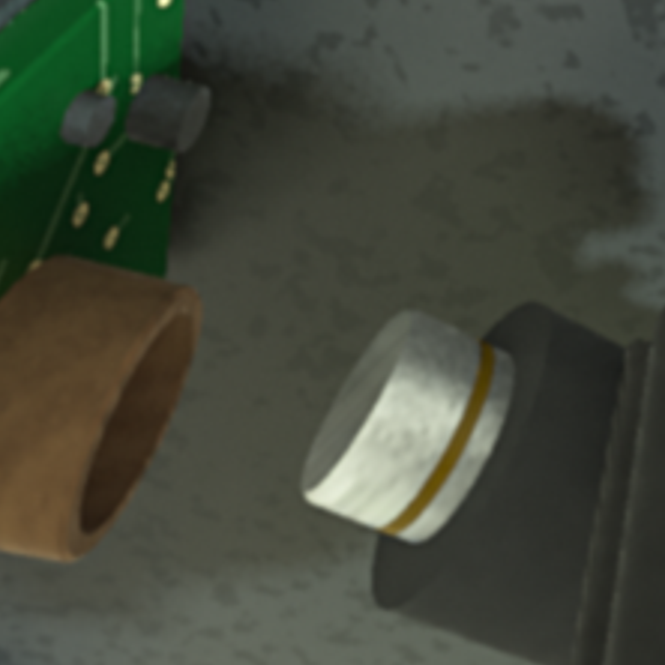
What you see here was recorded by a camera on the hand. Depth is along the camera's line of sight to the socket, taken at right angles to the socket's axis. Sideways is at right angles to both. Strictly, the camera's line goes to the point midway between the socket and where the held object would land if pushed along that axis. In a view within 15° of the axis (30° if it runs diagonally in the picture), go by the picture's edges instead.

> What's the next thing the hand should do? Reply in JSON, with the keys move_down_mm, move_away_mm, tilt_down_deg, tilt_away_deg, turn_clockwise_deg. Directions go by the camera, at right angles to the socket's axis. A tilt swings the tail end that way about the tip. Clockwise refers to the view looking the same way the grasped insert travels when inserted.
{"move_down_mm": 4.7, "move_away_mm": 9.6, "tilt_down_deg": -10, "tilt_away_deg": -16, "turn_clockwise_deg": 0}
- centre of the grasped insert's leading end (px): (356, 397)
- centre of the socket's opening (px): (141, 418)
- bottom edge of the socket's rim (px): (89, 535)
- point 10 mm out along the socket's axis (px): (271, 446)
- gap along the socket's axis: 15.7 mm
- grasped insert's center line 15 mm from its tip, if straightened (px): (549, 441)
